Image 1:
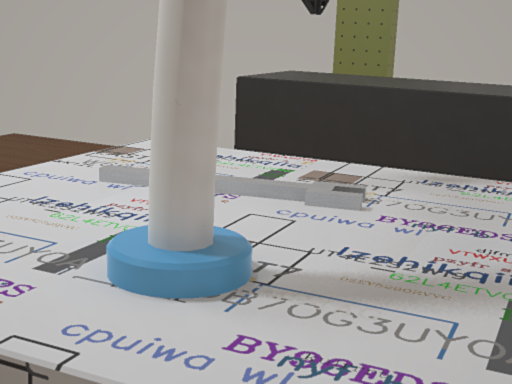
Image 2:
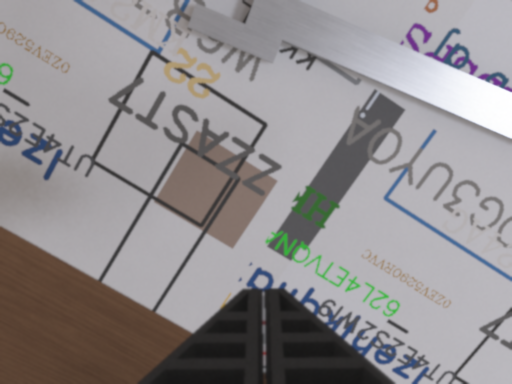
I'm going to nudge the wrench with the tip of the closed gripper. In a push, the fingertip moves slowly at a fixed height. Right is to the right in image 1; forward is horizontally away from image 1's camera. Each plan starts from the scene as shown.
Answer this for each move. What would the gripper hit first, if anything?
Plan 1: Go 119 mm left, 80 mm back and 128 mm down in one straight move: Nothing
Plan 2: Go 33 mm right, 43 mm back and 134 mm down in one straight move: Nothing
